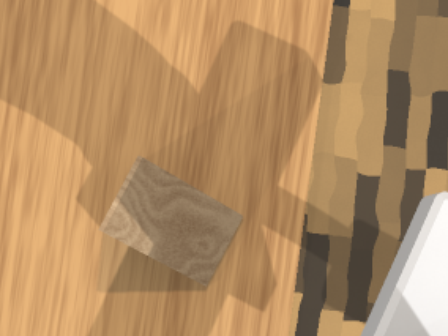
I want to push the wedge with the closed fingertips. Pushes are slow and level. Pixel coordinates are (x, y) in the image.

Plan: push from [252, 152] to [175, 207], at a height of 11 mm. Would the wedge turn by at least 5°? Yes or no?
Yes
